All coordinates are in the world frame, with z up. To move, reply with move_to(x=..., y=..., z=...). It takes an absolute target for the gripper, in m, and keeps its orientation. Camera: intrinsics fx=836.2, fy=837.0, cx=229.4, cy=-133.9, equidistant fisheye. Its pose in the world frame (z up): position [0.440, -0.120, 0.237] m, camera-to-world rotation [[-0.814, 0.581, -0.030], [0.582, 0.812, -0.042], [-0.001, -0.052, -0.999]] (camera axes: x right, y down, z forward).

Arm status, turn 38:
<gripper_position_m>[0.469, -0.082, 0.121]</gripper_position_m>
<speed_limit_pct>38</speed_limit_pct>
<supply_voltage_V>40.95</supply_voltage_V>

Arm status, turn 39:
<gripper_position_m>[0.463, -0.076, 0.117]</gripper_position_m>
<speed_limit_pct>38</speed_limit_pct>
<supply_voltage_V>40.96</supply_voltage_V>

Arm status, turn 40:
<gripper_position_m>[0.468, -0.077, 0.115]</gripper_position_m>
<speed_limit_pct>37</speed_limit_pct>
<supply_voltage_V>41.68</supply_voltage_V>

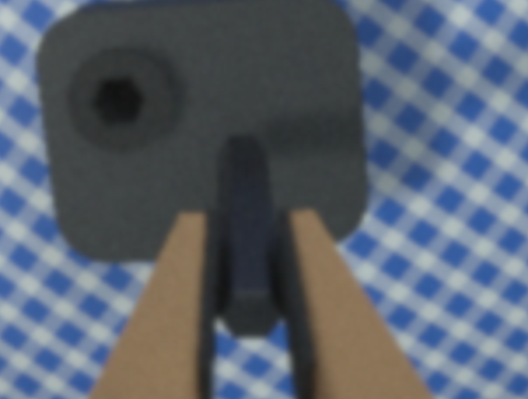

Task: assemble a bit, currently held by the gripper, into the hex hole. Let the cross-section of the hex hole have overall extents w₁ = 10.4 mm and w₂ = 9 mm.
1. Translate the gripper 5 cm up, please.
move_to(x=0.468, y=-0.077, z=0.165)
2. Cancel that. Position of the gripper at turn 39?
[0.463, -0.076, 0.117]
